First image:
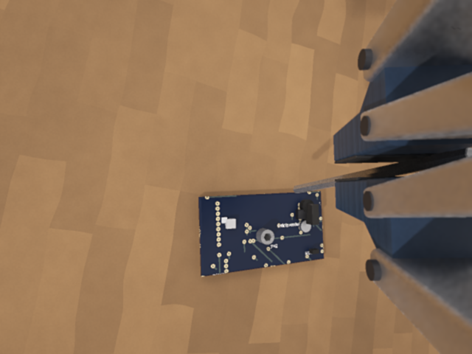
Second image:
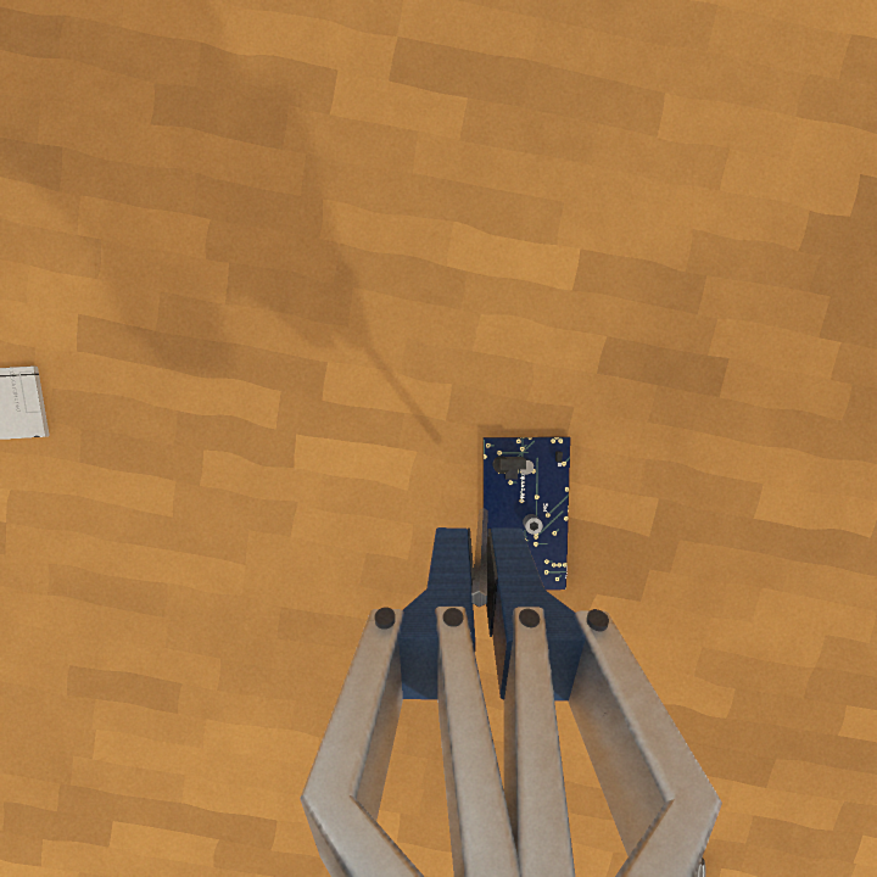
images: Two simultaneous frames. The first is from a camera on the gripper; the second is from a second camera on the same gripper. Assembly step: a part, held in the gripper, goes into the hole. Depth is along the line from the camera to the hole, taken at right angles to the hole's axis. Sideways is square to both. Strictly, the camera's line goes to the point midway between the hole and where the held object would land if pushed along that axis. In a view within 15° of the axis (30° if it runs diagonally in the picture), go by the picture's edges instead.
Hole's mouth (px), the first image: (267, 237)
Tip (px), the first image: (296, 189)
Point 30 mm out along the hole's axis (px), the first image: (300, 248)
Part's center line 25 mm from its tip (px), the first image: (330, 182)
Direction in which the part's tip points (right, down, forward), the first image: [-0.36, 0.15, 0.92]
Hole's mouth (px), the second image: (534, 526)
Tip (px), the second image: (483, 512)
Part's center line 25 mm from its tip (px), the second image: (482, 531)
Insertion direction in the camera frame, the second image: [0.01, -0.12, 0.99]
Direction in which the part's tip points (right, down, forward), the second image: [0.12, -0.10, 0.99]
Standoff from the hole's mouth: 12.5 mm
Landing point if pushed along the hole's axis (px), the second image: (480, 504)
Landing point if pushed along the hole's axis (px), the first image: (283, 189)

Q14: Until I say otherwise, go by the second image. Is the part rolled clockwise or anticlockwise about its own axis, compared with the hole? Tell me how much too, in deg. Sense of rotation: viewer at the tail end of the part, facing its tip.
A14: Hard to tell from this view: somewhere between 22° clockwise and 8° anticlockwise. I'd look again from closer, or from another side.

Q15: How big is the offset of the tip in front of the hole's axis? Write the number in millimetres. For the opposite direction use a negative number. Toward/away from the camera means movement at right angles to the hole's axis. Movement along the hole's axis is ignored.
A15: 20.0

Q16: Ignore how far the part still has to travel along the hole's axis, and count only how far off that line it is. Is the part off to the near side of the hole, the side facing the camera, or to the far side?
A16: near

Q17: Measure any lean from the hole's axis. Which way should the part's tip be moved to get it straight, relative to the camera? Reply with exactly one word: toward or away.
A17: toward

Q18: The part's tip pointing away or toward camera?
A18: away

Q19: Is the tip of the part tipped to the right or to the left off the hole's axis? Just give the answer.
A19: Right

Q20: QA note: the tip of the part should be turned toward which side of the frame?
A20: Left

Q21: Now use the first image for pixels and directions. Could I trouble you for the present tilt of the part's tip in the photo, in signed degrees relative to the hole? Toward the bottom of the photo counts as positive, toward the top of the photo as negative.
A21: +6°
